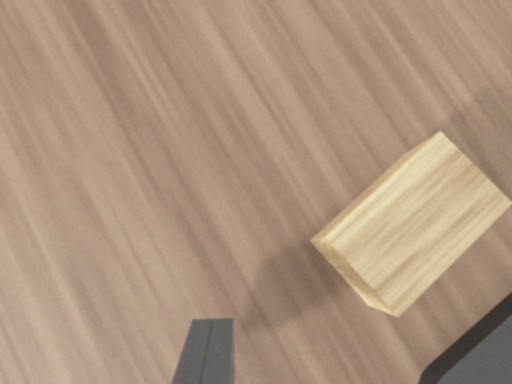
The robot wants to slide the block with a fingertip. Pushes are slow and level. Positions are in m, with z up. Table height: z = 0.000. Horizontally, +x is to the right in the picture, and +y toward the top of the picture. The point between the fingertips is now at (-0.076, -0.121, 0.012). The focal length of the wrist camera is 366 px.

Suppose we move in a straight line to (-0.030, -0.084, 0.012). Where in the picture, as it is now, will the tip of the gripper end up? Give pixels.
(366, 221)

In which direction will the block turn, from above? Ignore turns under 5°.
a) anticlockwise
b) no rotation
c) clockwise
c

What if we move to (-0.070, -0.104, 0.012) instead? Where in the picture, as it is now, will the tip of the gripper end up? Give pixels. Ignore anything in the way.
(237, 287)

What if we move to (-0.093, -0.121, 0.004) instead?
(161, 339)
